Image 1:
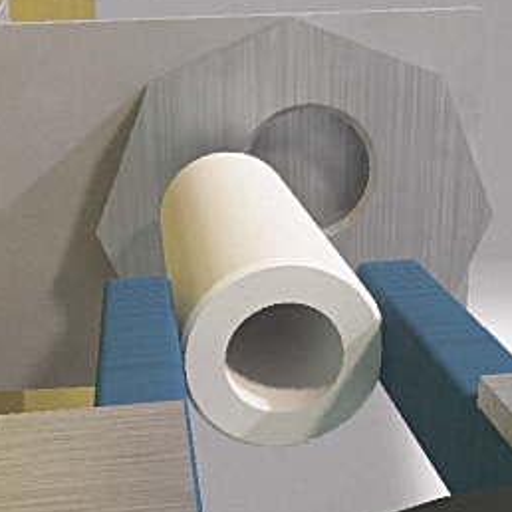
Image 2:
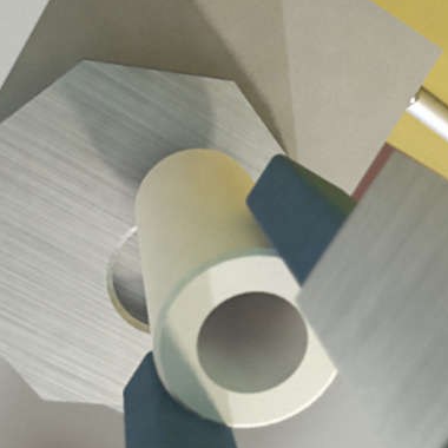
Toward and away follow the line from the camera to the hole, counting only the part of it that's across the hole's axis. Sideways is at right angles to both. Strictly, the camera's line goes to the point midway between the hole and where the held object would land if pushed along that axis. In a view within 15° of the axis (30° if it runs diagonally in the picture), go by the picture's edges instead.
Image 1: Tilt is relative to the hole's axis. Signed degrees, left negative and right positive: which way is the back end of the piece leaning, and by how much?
+3°
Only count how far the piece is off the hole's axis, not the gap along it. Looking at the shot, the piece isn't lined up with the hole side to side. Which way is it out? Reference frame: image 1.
Left
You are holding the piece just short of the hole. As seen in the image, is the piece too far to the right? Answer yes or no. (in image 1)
No
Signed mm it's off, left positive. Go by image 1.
25.6 mm
